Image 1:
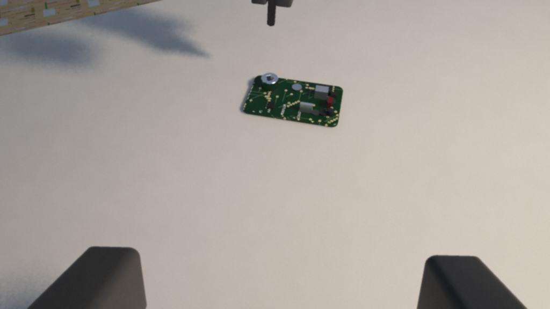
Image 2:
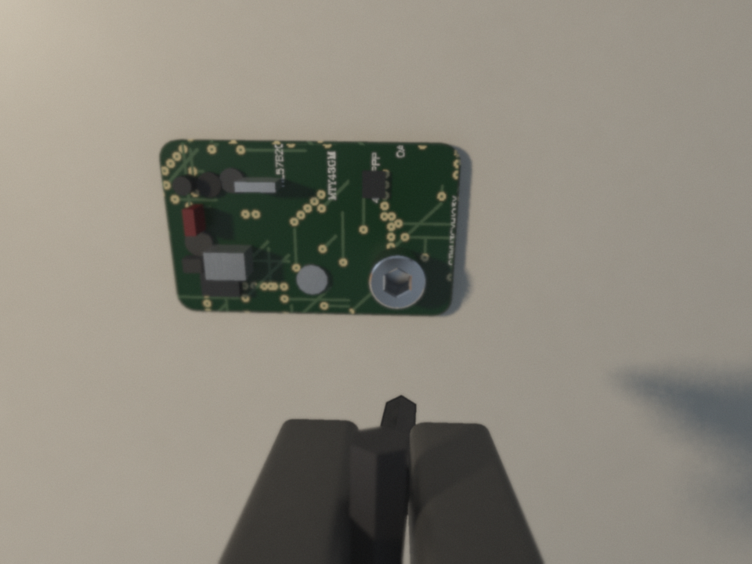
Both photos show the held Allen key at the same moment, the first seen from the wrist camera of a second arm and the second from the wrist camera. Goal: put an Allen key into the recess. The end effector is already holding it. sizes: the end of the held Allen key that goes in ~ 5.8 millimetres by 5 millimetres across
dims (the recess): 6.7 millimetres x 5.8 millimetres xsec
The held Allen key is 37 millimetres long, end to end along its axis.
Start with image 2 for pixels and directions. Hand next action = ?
Swing the Allen key's rear end 5° right and 10° away from the camera, pivoting on its leading end. Shift the Allen key 7.6 mm toward the camera. Then guide it straight in.
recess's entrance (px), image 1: (269,77)
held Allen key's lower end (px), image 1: (270,23)
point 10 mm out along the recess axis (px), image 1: (269,66)
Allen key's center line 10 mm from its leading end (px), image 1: (271,11)
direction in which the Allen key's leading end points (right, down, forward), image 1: [-0.05, 0.47, 0.88]
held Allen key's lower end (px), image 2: (401,410)
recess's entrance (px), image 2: (397,283)
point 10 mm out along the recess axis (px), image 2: (397,299)
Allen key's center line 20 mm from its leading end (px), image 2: (390,476)
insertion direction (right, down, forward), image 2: [0.03, -0.34, 0.94]
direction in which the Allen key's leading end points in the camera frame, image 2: [0.12, -0.16, 0.98]
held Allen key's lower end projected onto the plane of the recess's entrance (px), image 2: (398,313)
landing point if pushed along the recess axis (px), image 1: (271,71)

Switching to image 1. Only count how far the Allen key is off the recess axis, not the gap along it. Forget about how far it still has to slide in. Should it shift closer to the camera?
Yes

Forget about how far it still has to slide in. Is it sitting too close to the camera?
No
